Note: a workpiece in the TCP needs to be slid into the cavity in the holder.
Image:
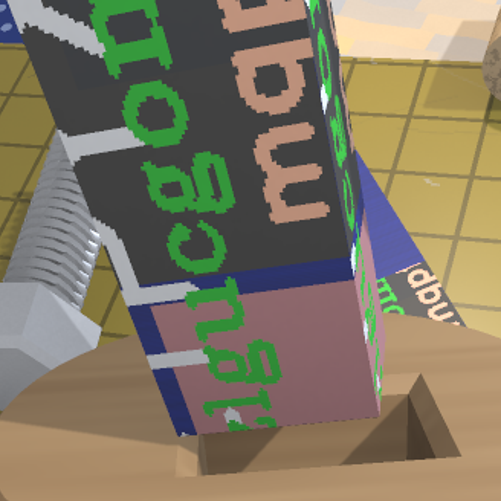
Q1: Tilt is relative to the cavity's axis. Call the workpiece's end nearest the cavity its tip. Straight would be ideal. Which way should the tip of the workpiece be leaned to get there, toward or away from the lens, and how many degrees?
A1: Toward the lens, 10.9°

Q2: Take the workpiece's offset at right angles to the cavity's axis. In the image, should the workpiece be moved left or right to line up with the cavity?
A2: Right

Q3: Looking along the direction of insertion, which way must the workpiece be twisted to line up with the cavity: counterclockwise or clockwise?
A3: counterclockwise

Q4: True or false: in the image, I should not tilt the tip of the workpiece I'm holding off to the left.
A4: False

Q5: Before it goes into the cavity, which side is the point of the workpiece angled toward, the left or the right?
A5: It's angled toward the right.

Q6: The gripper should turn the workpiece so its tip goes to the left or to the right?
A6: So the tip goes to the left.
